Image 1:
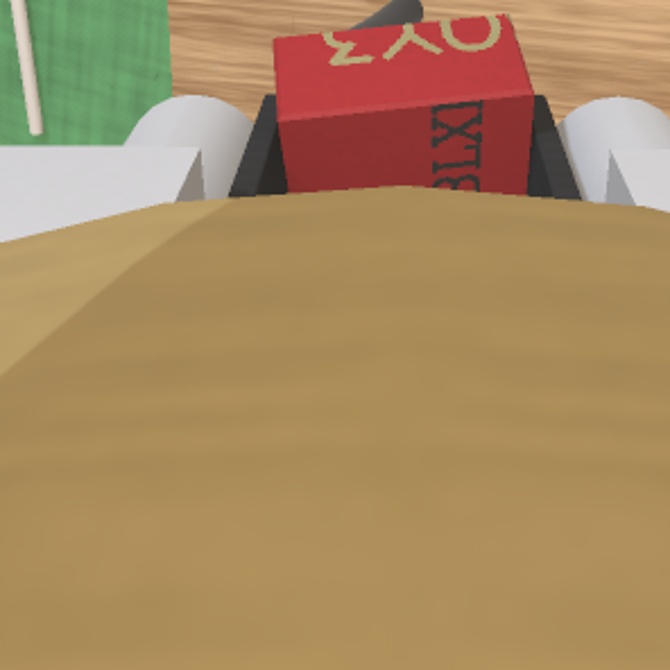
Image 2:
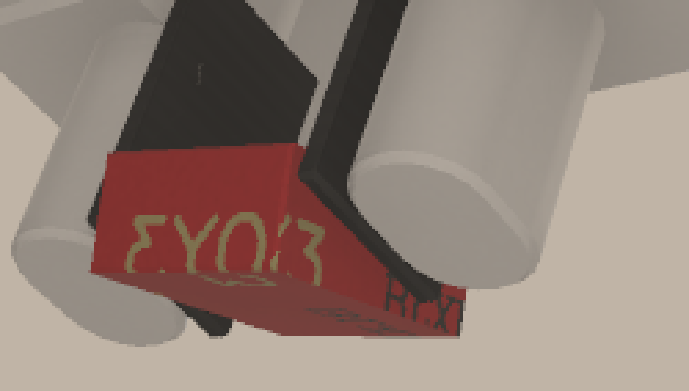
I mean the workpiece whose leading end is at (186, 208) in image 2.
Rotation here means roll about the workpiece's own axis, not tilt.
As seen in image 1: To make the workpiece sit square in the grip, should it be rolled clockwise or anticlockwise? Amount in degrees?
7 deg clockwise
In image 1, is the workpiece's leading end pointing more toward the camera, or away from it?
away
